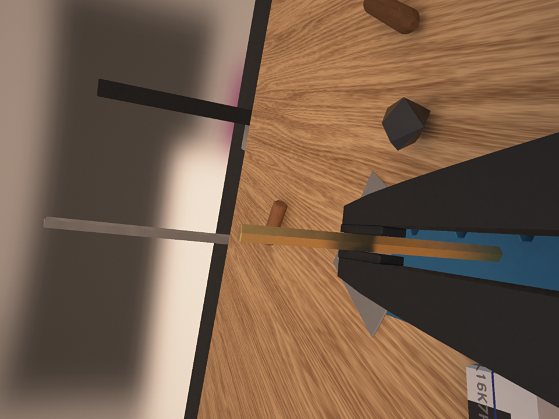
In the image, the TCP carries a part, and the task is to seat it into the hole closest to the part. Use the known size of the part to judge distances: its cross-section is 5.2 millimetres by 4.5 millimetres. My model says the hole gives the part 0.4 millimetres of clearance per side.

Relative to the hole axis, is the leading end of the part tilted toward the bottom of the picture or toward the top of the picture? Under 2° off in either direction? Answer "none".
none
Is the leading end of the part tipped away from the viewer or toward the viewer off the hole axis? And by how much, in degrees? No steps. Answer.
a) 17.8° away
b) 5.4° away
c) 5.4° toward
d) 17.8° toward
c
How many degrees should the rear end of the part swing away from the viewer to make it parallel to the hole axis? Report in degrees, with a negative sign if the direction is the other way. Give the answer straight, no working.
-5.4
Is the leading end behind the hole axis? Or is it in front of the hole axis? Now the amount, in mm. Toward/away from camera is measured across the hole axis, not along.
Behind, 0.2 mm
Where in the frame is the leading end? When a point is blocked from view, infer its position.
(496, 254)
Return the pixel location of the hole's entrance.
(526, 232)
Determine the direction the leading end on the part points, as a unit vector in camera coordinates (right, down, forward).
[0.97, 0.10, 0.23]
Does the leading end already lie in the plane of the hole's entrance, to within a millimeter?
No
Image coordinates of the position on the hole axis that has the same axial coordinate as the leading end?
(500, 229)
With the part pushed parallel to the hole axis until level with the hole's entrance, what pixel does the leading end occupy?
(522, 256)
